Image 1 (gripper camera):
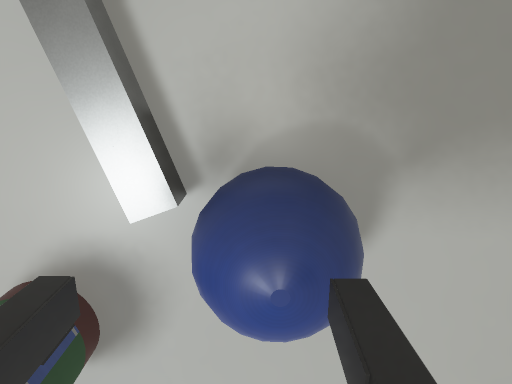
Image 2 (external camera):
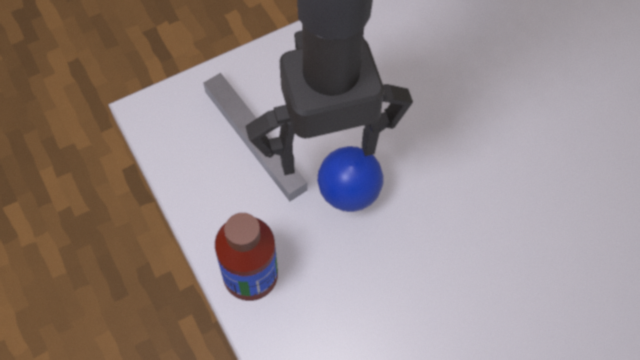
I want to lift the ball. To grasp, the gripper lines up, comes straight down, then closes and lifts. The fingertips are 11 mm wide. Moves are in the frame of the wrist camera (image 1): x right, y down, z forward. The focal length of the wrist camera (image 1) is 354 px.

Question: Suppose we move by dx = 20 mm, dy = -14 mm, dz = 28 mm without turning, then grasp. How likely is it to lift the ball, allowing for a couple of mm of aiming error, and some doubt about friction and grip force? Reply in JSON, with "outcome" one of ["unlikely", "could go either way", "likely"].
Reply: {"outcome": "could go either way"}

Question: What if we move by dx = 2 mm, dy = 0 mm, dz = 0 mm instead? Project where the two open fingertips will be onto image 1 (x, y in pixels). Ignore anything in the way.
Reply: (84, 295) and (335, 298)

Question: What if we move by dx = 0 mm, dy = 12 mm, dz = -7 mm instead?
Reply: (63, 353) and (334, 356)

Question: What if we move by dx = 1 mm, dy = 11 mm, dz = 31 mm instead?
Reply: (126, 300) and (312, 302)
